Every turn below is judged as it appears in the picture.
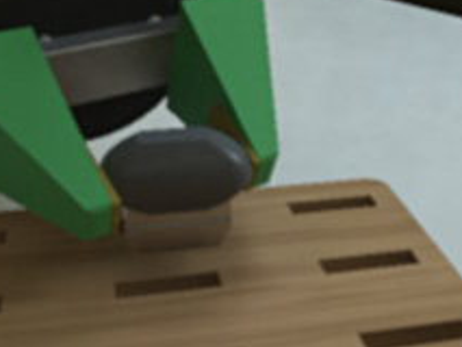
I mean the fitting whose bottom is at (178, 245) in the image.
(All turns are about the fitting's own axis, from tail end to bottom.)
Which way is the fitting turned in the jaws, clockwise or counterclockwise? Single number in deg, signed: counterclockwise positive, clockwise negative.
-20
